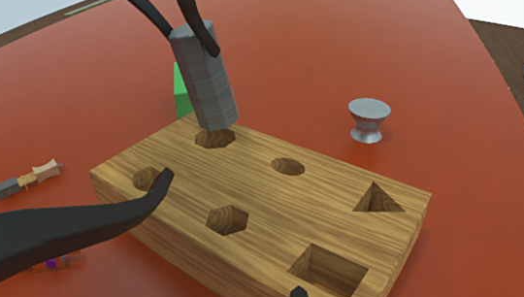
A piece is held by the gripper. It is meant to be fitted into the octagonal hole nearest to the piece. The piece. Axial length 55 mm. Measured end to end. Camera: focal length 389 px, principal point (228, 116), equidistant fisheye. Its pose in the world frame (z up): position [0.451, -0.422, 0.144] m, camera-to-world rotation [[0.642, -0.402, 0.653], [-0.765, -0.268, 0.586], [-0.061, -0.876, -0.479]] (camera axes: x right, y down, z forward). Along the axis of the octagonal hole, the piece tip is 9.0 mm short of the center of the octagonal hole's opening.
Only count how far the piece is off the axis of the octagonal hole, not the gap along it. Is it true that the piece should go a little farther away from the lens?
No

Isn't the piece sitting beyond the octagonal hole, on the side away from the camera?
Yes

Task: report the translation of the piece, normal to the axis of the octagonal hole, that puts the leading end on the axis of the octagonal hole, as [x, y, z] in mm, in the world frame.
[-5.0, 0.2, 0.0]

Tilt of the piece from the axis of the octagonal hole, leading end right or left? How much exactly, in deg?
12° right

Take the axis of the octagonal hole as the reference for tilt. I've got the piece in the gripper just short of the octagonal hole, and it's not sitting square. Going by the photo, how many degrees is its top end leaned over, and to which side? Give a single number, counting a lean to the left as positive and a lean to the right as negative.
12°

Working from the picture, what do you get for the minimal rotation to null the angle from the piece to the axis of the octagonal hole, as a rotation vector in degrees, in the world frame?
[7, 9, 0]

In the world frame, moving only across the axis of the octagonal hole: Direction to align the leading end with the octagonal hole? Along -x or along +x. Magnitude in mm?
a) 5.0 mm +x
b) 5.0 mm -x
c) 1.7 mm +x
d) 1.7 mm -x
b

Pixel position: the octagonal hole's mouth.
(214, 137)

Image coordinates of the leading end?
(219, 119)

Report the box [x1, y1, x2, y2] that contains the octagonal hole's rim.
[194, 126, 235, 148]

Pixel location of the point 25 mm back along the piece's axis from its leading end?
(207, 80)

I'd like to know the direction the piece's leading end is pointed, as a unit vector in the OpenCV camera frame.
[0.26, 0.82, 0.50]

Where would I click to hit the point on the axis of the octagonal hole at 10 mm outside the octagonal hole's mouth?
(213, 121)

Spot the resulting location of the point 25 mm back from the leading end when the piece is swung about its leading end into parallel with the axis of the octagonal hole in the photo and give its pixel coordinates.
(216, 78)

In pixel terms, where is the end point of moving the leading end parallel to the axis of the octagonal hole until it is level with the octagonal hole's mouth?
(221, 133)

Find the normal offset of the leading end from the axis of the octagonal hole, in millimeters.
5.0
